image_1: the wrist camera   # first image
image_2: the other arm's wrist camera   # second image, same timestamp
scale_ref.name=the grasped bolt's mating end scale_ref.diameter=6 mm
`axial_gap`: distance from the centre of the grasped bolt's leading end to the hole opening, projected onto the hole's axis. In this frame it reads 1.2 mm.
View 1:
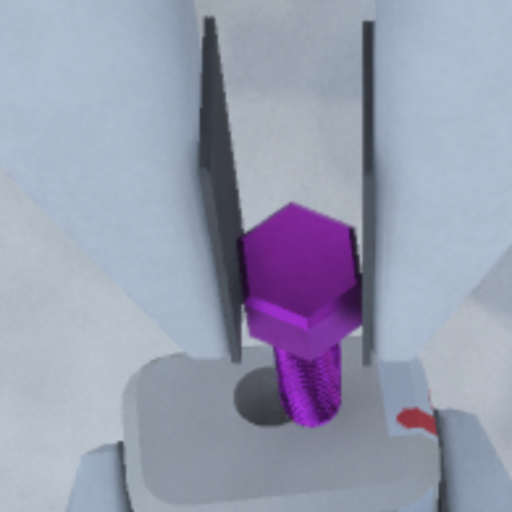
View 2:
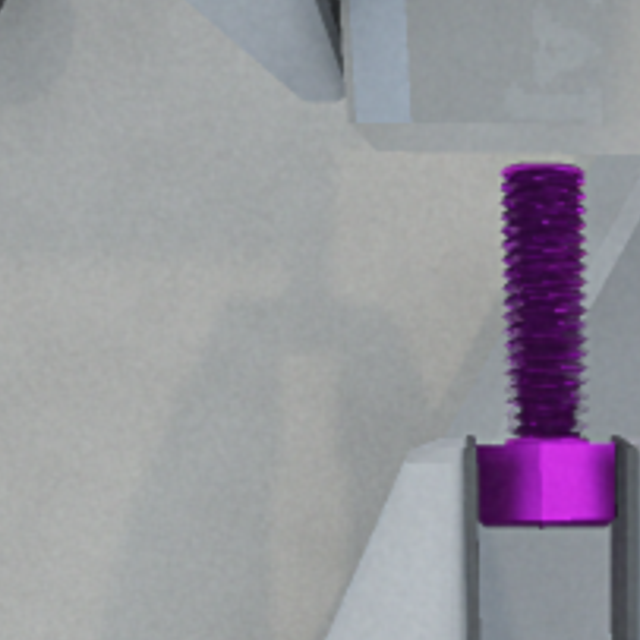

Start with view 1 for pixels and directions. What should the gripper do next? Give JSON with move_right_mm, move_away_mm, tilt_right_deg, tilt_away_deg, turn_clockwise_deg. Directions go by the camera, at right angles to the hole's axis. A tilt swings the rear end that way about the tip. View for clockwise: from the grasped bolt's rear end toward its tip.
{"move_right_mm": -3.9, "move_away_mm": 1.7, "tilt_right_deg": 0, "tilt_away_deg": 13, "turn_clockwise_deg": 0}
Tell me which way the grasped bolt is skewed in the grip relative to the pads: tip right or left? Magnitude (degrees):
left, 0.1°
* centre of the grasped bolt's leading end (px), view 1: (311, 399)
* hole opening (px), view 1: (270, 396)
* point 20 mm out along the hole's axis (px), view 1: (250, 239)
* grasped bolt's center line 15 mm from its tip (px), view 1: (304, 320)
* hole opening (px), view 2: (601, 152)
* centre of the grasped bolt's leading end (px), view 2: (542, 170)
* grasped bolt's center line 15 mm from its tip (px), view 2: (546, 393)
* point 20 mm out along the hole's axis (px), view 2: (604, 440)
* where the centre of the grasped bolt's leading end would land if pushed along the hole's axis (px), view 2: (542, 152)
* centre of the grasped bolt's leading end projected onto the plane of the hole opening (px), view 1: (311, 407)
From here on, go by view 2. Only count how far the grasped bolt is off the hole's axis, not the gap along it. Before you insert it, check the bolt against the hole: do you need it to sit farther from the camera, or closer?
Farther
